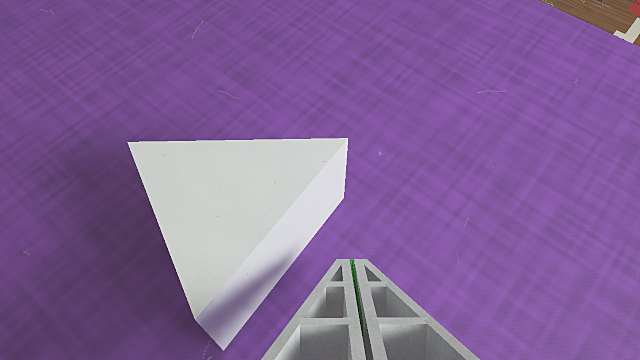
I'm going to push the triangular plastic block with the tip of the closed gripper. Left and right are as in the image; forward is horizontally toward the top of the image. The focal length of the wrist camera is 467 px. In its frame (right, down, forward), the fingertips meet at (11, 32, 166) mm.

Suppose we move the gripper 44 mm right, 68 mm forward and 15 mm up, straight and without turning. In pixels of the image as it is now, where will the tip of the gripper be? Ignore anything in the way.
(457, 93)

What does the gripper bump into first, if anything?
Nothing

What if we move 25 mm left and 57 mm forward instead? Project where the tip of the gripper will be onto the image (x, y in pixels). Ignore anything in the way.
(286, 140)

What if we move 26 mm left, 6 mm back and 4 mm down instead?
(279, 288)

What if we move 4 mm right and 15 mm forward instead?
(362, 229)
